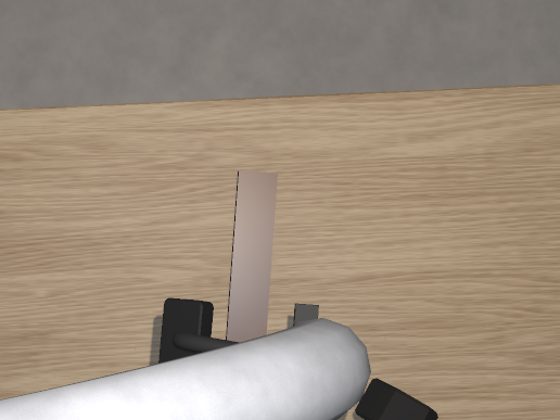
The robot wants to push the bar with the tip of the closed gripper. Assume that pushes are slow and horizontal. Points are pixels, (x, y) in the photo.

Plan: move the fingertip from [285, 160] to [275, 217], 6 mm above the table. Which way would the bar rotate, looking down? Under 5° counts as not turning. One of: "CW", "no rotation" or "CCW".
no rotation
